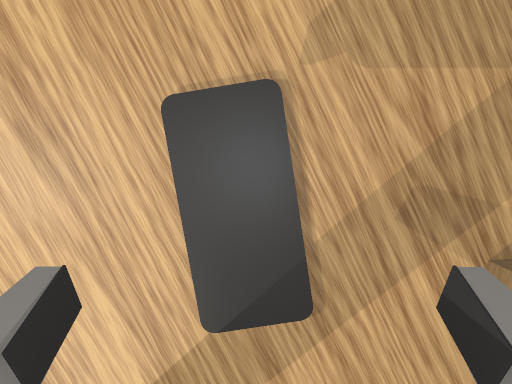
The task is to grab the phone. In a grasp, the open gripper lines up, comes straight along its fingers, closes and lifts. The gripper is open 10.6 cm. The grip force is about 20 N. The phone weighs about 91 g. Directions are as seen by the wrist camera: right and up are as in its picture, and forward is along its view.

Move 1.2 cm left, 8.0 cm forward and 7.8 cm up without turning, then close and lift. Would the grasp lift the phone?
No.

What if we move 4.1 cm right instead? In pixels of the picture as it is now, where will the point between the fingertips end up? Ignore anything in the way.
[401, 286]

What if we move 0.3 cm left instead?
[246, 286]
